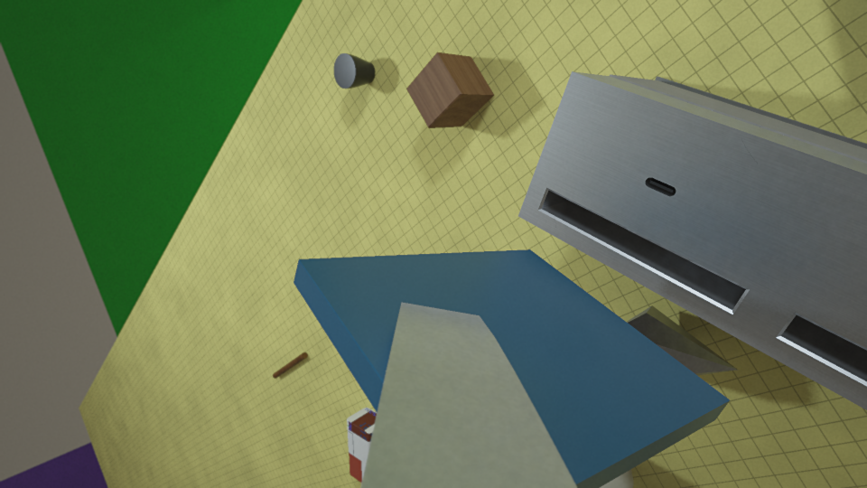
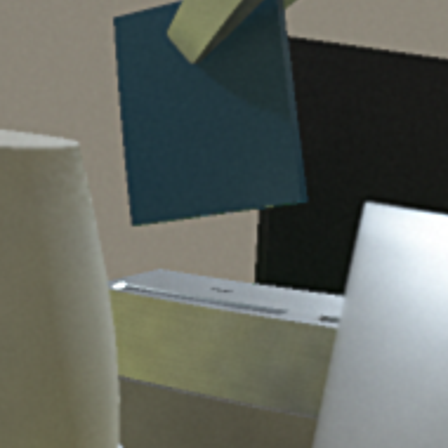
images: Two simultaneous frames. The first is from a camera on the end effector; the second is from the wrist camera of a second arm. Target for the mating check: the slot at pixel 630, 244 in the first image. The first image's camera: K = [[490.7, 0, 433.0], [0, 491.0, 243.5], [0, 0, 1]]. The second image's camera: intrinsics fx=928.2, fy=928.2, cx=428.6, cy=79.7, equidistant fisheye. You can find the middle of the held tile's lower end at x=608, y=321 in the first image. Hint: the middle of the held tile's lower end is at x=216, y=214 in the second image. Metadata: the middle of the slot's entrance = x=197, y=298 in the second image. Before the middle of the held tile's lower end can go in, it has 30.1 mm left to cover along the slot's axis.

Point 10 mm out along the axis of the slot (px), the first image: x=618, y=252
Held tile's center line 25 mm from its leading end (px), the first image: x=544, y=335
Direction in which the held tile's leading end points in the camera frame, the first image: [0.78, -0.02, 0.63]
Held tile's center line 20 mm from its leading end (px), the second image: x=209, y=152
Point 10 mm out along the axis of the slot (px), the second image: x=199, y=269
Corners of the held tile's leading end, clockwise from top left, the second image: x=131, y=225, x=301, y=201, x=307, y=201, x=140, y=225
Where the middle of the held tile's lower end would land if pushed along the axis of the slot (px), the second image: x=211, y=307
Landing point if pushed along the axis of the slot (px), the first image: x=648, y=288
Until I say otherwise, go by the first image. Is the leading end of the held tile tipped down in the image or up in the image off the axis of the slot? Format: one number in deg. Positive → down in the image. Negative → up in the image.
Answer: 9
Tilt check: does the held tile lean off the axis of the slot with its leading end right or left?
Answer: Right
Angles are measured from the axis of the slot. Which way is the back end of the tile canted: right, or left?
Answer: It's canted left.
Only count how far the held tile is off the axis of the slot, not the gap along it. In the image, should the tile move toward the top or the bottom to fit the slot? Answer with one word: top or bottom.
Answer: top
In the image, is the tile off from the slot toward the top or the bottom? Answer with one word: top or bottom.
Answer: bottom
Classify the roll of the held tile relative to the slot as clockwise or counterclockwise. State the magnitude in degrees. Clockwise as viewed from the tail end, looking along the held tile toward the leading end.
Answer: 0 degrees
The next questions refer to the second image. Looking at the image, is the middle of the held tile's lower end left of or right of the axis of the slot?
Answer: Right
